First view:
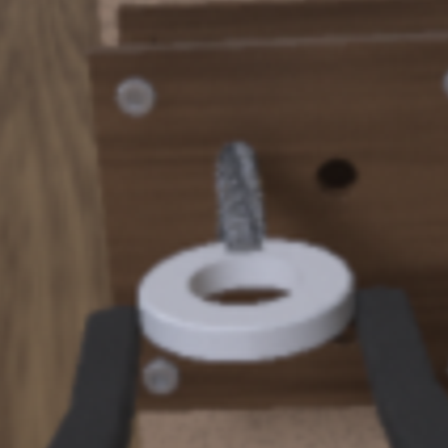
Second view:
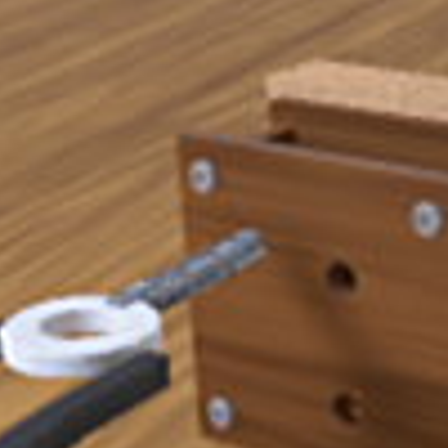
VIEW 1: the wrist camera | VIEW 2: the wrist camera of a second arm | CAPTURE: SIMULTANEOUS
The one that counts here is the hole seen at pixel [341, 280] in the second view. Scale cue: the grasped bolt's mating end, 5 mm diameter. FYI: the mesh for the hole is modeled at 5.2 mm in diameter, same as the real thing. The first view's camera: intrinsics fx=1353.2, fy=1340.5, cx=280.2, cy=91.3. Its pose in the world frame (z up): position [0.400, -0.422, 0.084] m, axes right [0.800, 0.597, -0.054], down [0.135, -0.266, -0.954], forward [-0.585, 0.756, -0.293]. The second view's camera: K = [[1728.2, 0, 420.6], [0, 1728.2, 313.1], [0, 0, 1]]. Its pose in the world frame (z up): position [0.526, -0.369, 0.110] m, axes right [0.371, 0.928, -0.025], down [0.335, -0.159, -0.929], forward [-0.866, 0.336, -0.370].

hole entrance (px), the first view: (337, 178)
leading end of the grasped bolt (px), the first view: (237, 160)
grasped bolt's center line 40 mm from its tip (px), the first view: (247, 309)
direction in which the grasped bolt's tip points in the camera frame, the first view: [-0.05, -0.28, 0.96]
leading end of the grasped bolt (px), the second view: (251, 245)
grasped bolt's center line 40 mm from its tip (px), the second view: (67, 342)
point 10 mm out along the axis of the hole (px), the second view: (297, 302)
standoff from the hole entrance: 5.5 mm
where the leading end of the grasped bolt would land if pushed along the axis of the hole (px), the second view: (275, 234)
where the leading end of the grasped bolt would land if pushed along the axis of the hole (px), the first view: (240, 145)
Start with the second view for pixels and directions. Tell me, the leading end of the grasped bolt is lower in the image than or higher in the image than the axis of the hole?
higher
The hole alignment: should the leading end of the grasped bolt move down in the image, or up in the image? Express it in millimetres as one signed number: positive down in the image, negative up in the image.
9.9
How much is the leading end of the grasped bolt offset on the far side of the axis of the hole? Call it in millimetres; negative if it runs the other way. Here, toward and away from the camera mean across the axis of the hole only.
7.5
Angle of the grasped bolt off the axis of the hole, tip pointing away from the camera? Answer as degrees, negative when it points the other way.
5
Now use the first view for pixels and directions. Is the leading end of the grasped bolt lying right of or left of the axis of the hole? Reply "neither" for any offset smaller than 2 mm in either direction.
left
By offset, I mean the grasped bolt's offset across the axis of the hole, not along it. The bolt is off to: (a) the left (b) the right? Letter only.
a
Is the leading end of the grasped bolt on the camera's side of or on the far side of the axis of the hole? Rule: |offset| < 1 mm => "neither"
camera's side
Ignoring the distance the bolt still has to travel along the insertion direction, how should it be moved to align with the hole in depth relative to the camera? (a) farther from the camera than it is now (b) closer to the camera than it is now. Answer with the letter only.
a
